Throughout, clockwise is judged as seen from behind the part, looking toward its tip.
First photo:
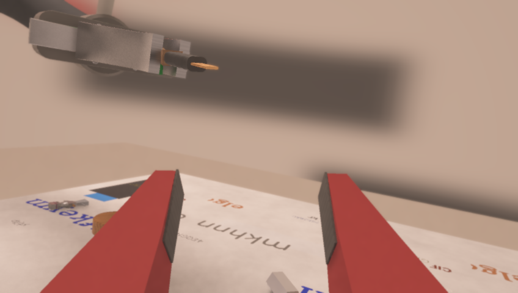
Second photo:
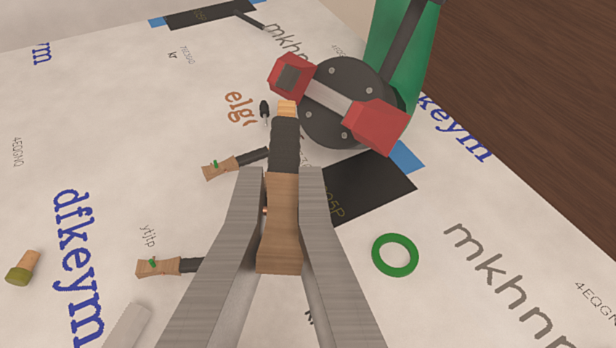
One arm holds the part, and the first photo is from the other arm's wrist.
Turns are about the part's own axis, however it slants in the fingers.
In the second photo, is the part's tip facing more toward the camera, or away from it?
away

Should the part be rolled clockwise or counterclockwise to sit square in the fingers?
counterclockwise
